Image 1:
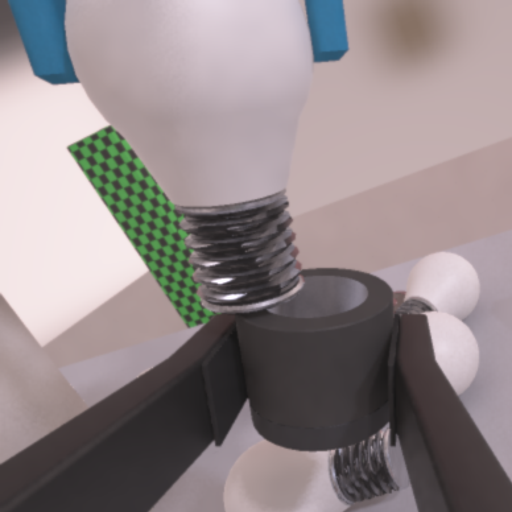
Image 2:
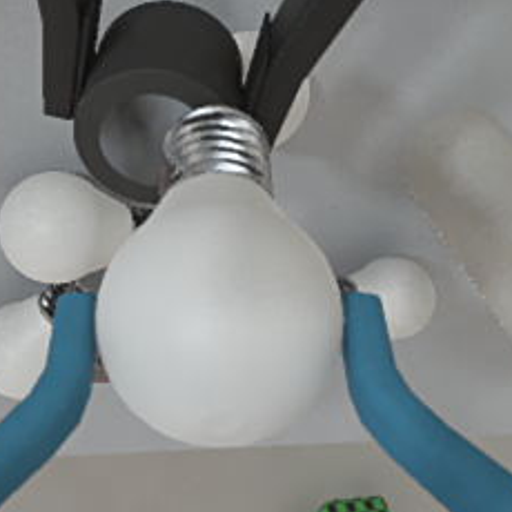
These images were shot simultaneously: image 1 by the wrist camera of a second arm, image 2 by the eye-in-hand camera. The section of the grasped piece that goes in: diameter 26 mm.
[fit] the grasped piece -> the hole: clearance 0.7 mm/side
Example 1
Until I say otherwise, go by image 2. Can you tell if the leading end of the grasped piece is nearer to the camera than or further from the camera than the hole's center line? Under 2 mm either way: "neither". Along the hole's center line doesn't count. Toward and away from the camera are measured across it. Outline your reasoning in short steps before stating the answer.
Image 2: leading end at [215, 147], hole at [155, 142]
Image 1: leading end at [254, 293], hole at [315, 295]
Let g be the gap along the axis, d the offset away from image 2's camera, and s the offset to the right in image 2
s ≈ 14.7 mm
In image 2 it looks -1.8 mm out along the axis: 0.6 g + 0.8 d - 0.05 s = -1.8
In image 1 it looks 1.6 mm out along the axis: 0.92 g + 0.39 d + 0.05 s = 1.6
Solving: g = 2.2 mm, d = -3.0 mm
So: Nearer

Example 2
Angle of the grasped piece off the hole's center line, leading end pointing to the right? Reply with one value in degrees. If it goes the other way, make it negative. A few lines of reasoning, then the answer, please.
Leading end at [215, 147]
50 mm back along its center line: [218, 300]
If it were straight, that would be at [199, 299]
The difference has a component of 18.9 px to the right
At about 5.09 px/mm, that's 18.9 / 5.09 = 3.7 mm
Its rear end leans asin(3.7 / 50) = 4° that way, so its leading end points to the left
So: -4

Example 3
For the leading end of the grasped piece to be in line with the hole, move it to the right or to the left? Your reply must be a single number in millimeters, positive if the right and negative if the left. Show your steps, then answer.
Leading end at [215, 147], hole at [155, 142]
Gap along the axis ≈ 2.0 mm
Pushed straight in, it lands at [216, 142]
Its miss has a component of 60.5 px to the right
Scale that way ≈ 4.1 px/mm
Offset = 60.5 / 4.1 = 14.8 mm
So: -14.8

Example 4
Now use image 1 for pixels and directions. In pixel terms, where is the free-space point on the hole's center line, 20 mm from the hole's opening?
[308, 219]

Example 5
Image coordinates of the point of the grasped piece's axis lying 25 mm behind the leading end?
[231, 195]

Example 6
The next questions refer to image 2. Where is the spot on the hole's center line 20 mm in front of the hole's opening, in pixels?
[144, 194]

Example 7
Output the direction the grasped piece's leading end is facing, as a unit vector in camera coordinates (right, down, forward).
[0.00, -0.69, 0.72]

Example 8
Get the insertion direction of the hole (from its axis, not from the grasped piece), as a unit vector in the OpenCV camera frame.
[0.07, -0.68, 0.73]

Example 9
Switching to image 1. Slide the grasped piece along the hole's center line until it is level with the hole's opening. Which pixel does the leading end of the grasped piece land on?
[255, 301]
